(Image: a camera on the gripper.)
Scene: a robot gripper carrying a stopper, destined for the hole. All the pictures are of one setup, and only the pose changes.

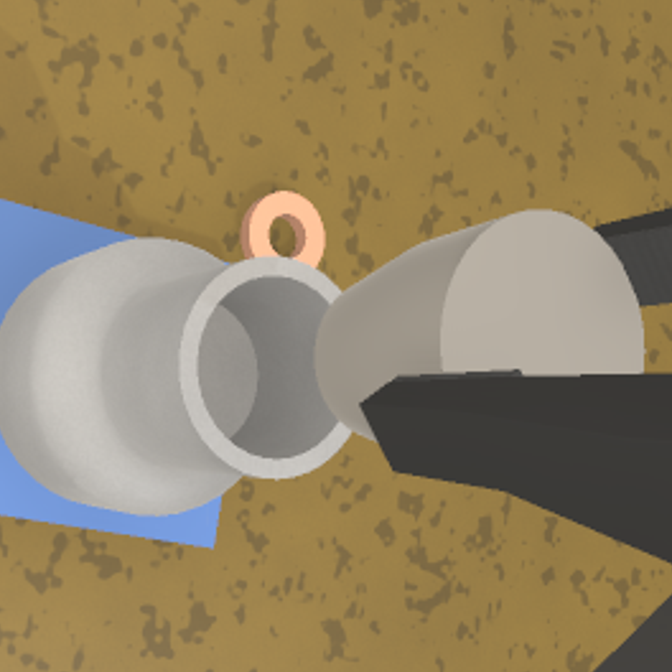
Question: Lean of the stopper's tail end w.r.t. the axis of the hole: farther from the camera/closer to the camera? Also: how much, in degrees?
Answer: 0°
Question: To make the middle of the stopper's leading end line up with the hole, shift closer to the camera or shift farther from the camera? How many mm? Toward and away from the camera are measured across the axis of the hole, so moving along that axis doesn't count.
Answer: 0.0 mm

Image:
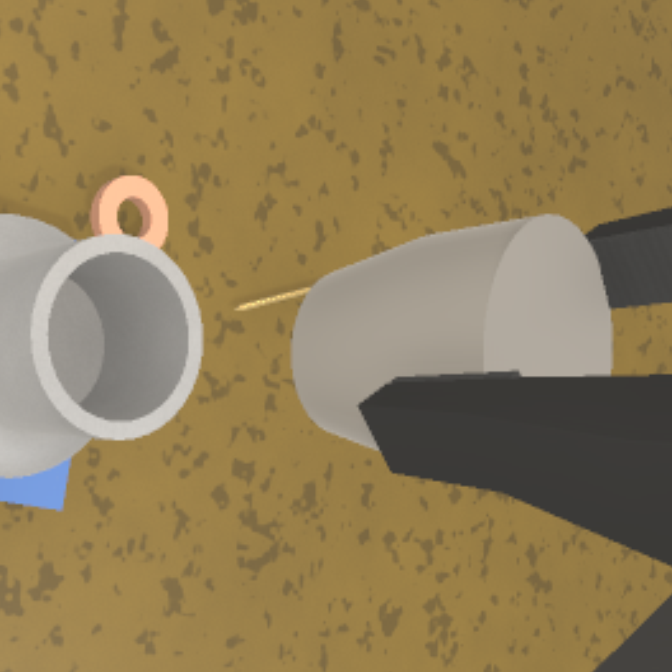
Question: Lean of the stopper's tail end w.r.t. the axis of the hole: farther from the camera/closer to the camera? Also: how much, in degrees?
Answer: farther, 9°
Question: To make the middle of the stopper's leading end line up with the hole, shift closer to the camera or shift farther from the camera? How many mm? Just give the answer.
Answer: closer, 3.1 mm

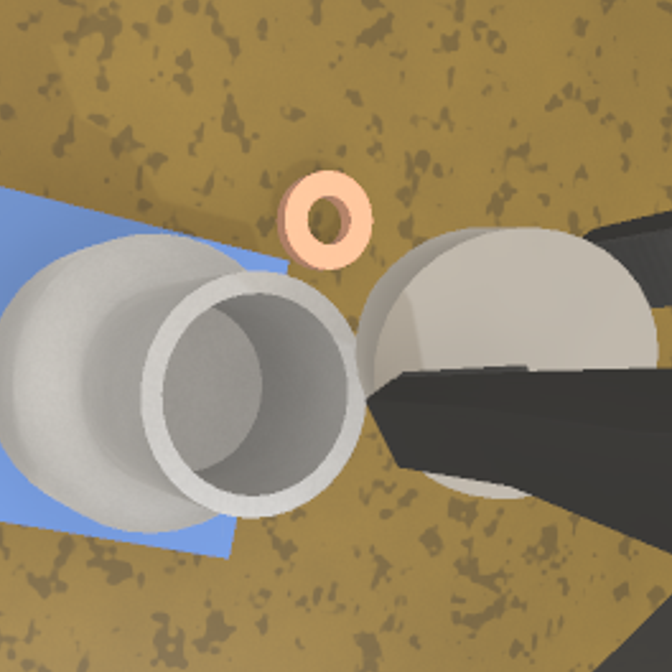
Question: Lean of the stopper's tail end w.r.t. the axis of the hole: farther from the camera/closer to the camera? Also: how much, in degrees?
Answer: closer, 19°
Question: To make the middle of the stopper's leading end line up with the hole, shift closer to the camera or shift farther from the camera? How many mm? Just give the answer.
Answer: closer, 22.6 mm

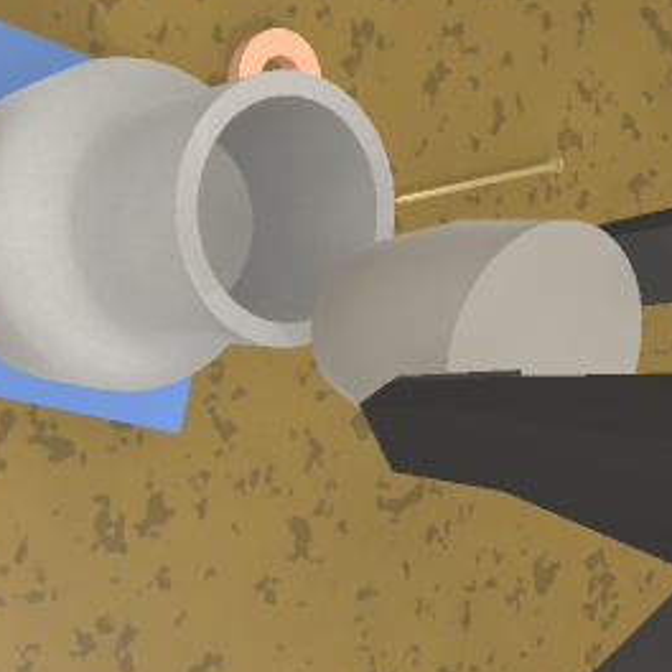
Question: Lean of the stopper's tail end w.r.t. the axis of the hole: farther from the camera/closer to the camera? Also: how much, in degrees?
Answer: closer, 1°
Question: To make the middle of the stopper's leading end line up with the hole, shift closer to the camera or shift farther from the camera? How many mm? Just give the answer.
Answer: closer, 14.0 mm

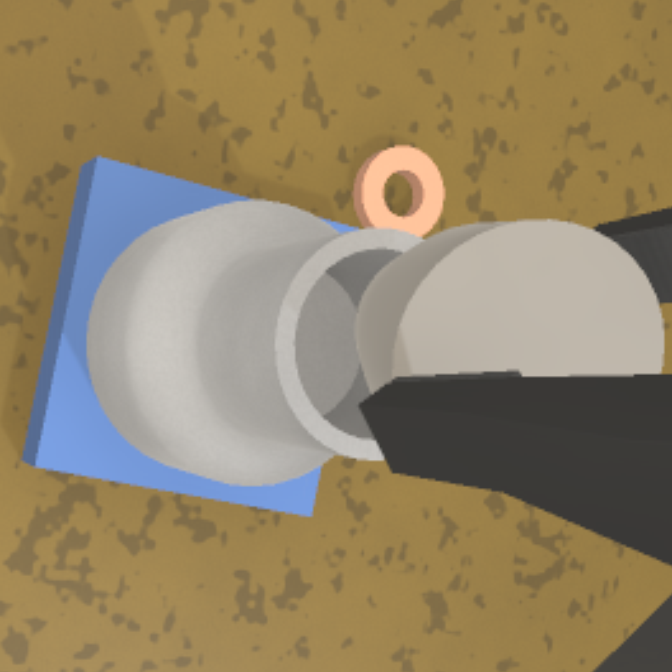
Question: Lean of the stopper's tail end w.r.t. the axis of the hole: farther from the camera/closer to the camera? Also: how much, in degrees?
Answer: closer, 15°
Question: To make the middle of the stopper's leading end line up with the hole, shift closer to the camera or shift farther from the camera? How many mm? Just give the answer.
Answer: farther, 1.6 mm

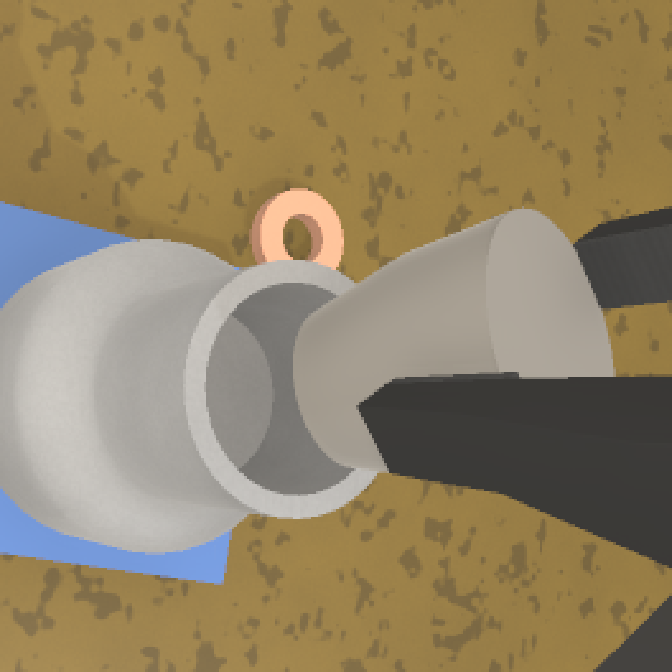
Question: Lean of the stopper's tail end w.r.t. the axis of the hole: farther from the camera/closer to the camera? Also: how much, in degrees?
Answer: farther, 19°
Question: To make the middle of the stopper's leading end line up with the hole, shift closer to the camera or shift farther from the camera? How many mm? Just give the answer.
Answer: closer, 3.4 mm

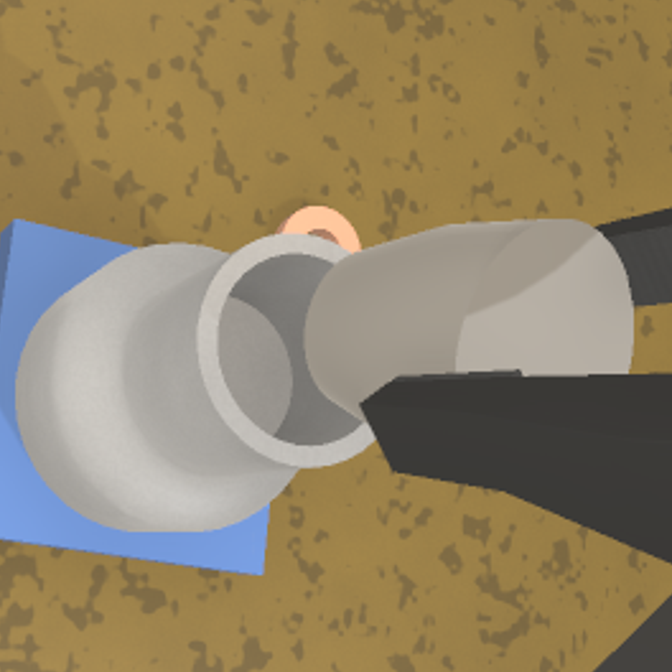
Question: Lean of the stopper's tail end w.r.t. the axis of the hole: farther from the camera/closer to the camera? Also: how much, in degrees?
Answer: farther, 6°
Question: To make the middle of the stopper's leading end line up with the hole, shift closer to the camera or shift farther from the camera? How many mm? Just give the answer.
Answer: closer, 0.1 mm

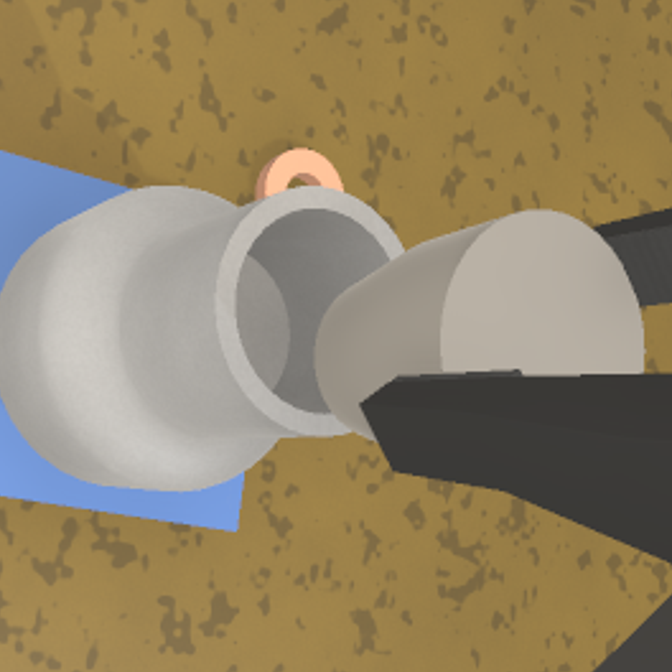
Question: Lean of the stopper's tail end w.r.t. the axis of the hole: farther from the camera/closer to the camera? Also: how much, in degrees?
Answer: closer, 1°
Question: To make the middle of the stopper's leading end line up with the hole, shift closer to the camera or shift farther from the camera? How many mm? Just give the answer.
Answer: closer, 3.4 mm
